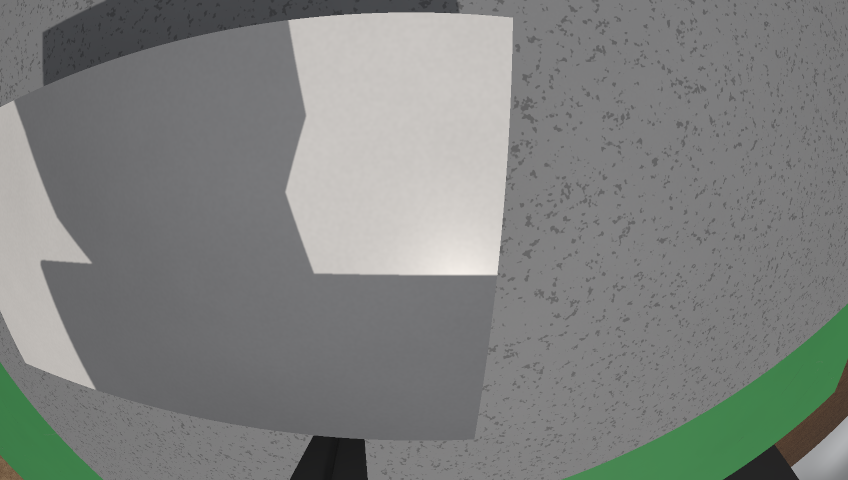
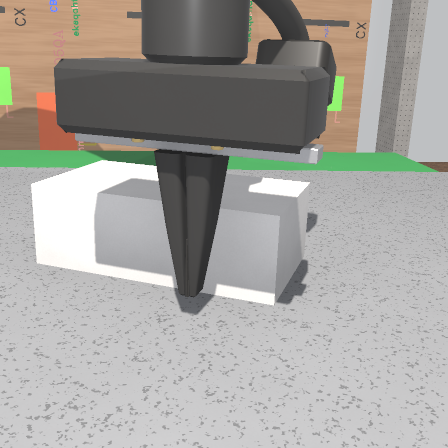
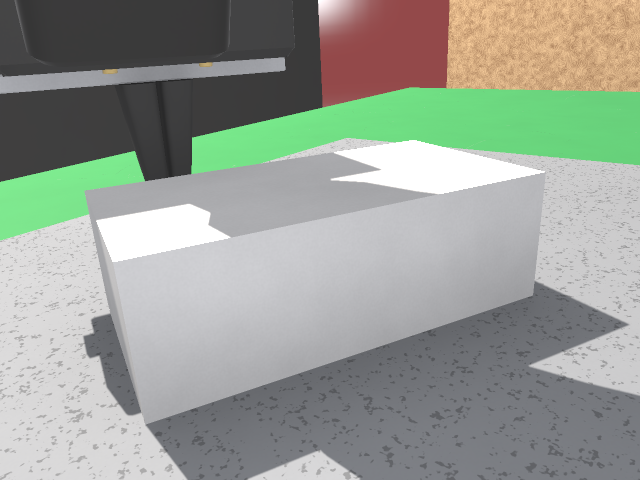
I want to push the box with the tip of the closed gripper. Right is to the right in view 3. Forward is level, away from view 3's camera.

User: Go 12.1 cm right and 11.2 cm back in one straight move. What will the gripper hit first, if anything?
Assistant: The box
